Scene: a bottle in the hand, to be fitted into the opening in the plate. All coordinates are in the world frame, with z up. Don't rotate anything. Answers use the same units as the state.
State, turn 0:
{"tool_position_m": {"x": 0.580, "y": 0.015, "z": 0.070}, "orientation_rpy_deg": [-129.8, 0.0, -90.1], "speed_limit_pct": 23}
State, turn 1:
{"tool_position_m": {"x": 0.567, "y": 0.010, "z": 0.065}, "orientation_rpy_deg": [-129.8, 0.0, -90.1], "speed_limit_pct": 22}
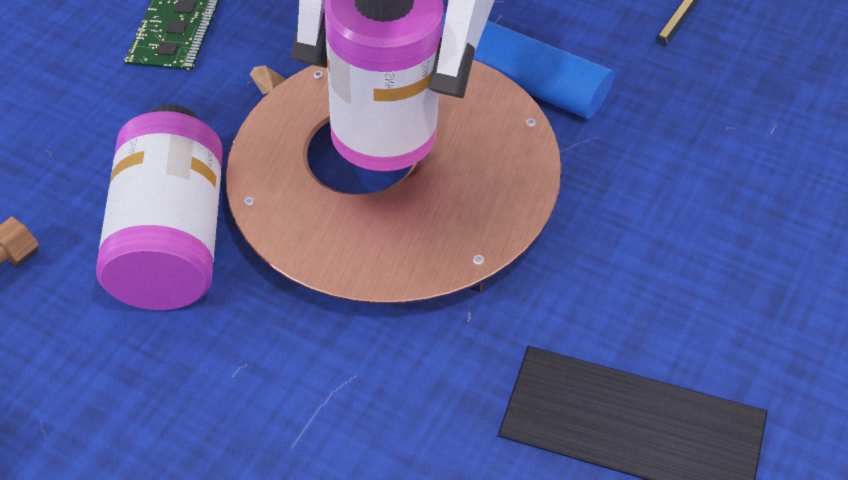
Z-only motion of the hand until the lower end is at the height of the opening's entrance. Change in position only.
{"x": 0.000, "y": 0.000, "z": -0.011}
